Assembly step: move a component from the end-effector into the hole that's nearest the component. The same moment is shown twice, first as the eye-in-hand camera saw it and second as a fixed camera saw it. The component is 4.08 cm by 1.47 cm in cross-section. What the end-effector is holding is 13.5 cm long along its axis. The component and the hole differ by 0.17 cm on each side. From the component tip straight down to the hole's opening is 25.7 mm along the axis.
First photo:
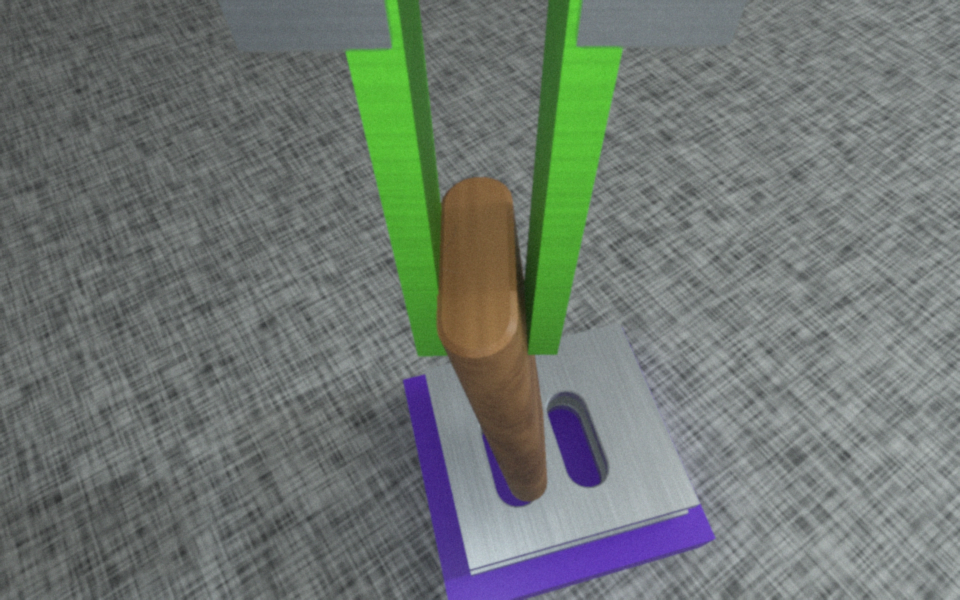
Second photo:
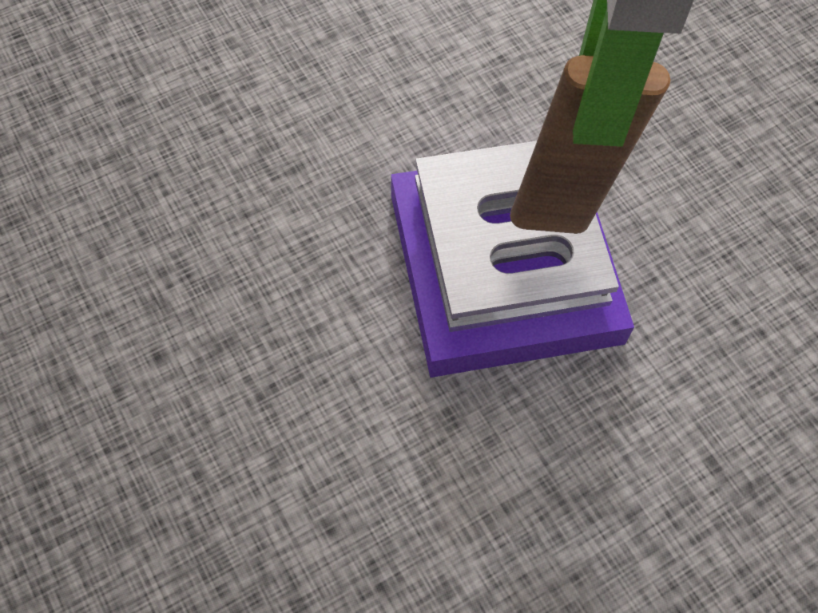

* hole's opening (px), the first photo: (508, 454)
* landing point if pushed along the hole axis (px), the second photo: (542, 244)
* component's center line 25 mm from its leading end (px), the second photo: (559, 198)
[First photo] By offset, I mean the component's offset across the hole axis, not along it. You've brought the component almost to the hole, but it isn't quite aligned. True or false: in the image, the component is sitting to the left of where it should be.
False
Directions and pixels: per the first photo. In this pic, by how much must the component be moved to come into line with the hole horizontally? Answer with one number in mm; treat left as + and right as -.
+7 mm
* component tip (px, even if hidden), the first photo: (526, 448)
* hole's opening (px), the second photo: (531, 254)
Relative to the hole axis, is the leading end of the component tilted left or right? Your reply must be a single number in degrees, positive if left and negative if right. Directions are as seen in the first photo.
-7
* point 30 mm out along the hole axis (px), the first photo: (510, 430)
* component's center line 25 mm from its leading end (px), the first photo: (521, 428)
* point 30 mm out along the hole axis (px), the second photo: (539, 224)
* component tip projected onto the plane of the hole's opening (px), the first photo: (523, 467)
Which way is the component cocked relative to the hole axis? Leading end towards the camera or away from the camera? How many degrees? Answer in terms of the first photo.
4° away
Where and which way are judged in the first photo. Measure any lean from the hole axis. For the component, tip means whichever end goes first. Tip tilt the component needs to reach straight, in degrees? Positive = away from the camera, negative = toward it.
-4°
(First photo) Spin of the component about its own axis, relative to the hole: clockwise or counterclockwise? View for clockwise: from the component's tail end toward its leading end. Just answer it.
clockwise
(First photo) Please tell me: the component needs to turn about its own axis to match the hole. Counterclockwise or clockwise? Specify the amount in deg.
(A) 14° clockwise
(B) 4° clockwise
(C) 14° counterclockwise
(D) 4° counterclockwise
C
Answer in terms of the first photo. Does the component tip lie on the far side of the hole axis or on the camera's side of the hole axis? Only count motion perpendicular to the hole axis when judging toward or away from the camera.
camera's side
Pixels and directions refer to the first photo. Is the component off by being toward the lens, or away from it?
Toward the lens, 5 mm.
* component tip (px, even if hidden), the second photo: (549, 219)
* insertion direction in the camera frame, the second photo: [-0.02, 0.44, 0.90]
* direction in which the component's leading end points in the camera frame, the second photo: [-0.06, 0.32, 0.94]
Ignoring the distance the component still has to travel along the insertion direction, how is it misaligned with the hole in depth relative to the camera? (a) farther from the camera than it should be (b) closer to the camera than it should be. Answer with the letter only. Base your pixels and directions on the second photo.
a
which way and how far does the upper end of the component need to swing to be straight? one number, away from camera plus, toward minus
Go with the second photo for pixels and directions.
+6°
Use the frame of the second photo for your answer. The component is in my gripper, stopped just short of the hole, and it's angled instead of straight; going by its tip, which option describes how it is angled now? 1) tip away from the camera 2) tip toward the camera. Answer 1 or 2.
1
